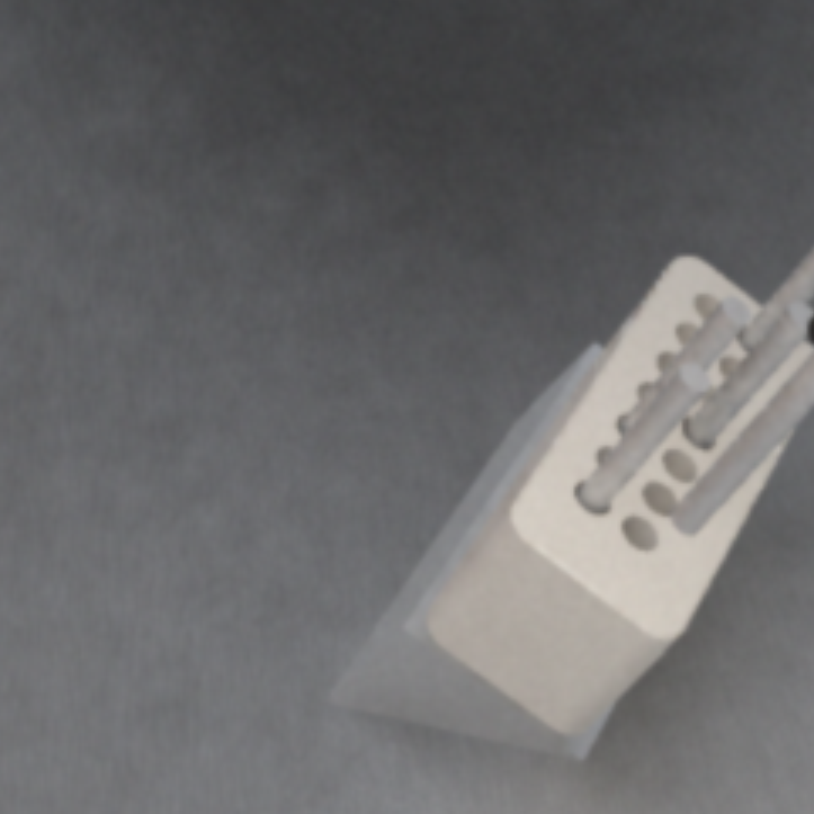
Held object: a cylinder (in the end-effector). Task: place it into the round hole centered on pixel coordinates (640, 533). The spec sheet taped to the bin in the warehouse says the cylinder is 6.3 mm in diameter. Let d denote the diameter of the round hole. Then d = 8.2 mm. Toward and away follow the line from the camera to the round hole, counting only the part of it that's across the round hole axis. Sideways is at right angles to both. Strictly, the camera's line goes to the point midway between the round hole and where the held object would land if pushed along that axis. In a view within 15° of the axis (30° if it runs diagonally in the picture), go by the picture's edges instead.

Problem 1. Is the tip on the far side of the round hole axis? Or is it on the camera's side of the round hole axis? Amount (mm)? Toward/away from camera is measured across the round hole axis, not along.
Camera's side, 10.4 mm
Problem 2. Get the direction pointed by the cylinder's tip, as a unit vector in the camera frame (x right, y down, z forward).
[-0.48, 0.44, 0.76]
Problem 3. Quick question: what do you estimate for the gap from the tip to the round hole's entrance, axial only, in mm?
19.1 mm
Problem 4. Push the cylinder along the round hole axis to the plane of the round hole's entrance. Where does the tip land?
(633, 577)
